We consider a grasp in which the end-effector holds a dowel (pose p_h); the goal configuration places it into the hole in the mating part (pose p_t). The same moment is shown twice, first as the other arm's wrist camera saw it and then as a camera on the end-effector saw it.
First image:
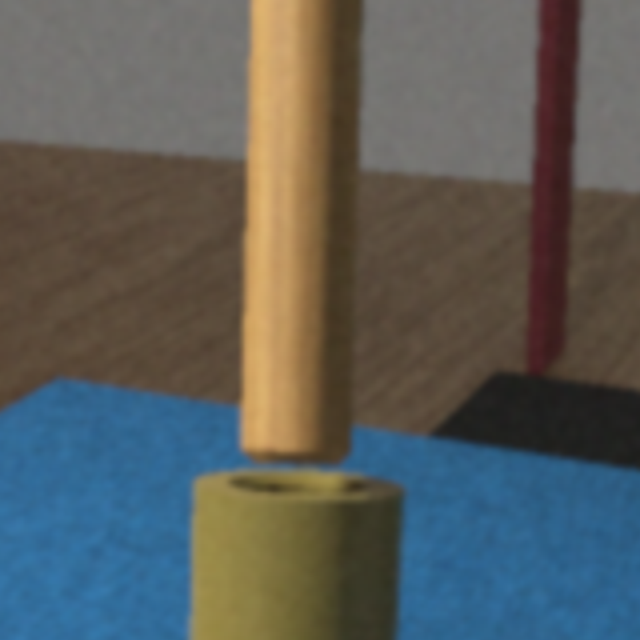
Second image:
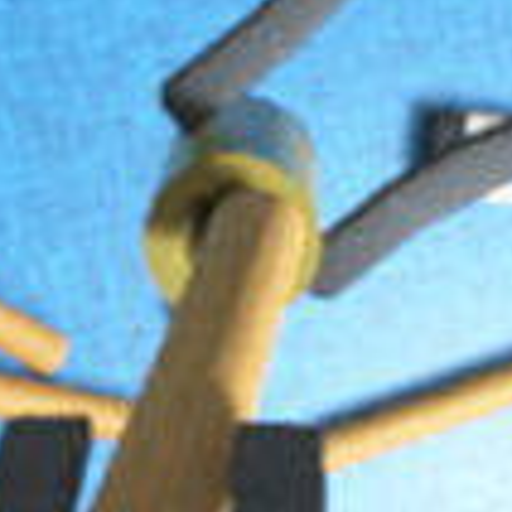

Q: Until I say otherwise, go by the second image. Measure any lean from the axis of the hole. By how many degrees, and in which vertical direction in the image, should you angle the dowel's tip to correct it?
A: 5° down

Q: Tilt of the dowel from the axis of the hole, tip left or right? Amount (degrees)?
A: right, 5°

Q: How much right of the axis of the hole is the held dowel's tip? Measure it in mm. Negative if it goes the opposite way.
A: 3.4

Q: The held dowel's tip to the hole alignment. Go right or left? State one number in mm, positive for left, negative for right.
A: 3.4

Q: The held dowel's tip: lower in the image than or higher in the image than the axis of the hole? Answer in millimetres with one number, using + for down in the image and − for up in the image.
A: -2.4

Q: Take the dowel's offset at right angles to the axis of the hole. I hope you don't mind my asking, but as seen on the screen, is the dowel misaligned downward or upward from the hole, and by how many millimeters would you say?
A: Upward, 2.4 mm
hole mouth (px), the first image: (299, 484)
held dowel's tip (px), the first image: (296, 464)
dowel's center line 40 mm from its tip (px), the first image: (306, 59)
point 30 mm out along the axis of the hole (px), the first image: (309, 185)
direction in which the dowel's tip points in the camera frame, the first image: [-0.03, 1.00, 0.04]
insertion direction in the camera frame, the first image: [-0.03, 0.99, 0.17]
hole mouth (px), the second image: (231, 241)
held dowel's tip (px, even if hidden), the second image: (259, 228)
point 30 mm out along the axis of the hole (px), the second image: (219, 316)
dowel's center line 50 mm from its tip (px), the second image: (195, 409)
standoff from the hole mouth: 2.5 mm
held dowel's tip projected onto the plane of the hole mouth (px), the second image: (259, 222)
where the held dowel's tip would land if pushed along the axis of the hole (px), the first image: (295, 489)

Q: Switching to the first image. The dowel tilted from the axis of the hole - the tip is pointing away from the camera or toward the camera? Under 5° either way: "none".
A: toward

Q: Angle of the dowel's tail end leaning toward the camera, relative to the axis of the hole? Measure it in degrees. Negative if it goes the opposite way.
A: -7
